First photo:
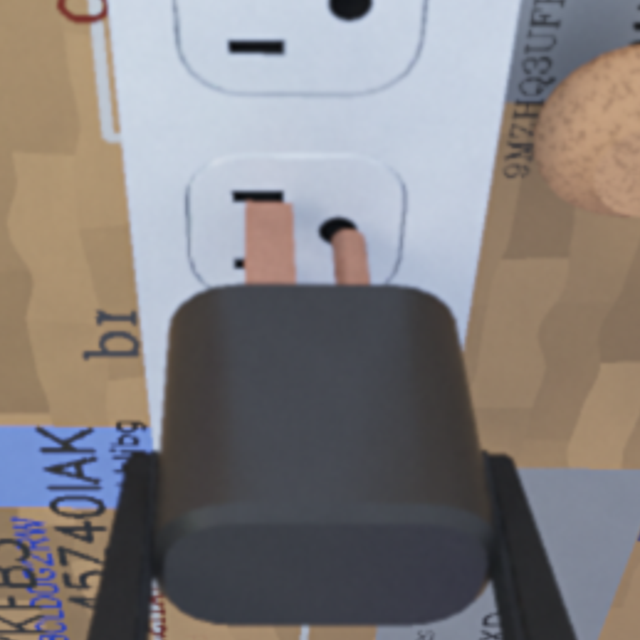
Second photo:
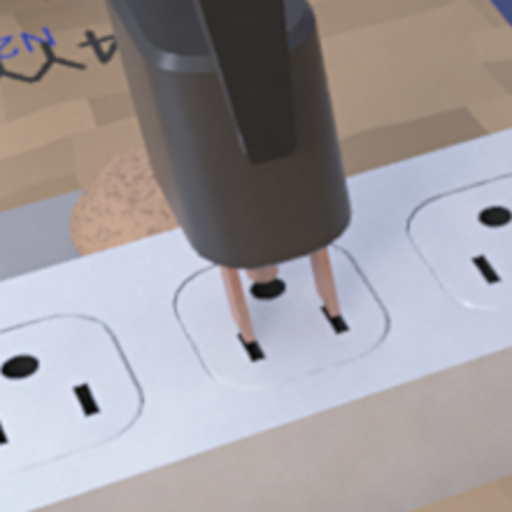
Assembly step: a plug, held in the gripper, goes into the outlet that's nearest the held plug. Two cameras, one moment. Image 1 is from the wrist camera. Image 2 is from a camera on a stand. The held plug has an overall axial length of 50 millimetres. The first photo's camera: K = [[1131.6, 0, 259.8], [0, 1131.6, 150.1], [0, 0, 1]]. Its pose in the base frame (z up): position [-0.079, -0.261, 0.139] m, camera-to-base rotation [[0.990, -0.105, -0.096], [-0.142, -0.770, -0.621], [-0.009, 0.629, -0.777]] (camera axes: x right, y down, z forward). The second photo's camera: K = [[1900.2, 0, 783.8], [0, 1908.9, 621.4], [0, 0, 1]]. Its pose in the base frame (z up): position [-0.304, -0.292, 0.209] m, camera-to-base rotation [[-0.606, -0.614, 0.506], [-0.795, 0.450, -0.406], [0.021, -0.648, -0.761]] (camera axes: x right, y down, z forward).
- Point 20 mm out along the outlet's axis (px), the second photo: [255, 199]
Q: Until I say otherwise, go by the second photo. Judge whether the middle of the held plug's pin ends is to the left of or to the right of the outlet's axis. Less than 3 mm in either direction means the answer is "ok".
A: ok
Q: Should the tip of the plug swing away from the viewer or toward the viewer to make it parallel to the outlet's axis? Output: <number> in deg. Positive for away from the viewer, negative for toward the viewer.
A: 1.0
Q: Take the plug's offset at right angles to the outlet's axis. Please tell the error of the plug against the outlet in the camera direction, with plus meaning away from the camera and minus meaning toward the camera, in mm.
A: +1 mm
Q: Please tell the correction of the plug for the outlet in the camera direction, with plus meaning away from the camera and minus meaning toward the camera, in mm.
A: -1 mm
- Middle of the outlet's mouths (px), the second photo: [281, 311]
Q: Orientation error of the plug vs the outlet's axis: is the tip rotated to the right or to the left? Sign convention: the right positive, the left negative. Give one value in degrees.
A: 0.0
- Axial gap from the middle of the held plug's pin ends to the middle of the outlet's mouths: 2 mm
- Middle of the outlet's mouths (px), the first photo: [295, 231]
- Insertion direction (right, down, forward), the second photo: [-0.02, 0.65, 0.76]
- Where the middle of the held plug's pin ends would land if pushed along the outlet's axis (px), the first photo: [305, 230]
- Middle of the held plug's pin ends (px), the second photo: [275, 297]
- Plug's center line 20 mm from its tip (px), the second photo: [249, 182]
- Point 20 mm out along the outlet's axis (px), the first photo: [297, 341]
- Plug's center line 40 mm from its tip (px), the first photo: [320, 493]
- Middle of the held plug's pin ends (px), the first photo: [305, 239]
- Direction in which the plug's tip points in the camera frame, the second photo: [-0.02, 0.66, 0.75]
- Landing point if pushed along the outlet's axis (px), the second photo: [278, 306]
